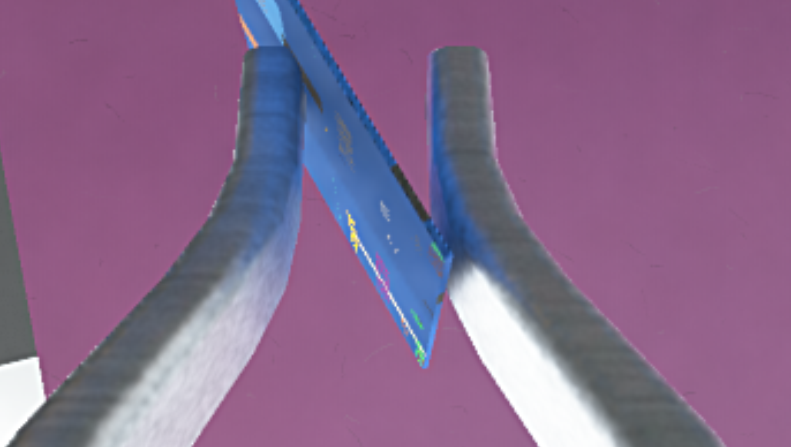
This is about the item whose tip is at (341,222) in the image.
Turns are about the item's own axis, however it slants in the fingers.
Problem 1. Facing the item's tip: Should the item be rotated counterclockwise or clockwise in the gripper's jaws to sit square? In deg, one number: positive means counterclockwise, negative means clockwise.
+30
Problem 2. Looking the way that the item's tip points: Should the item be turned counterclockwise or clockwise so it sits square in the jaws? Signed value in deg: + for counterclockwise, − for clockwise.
-30
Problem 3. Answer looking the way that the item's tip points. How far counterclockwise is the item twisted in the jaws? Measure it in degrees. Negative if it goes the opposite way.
+30
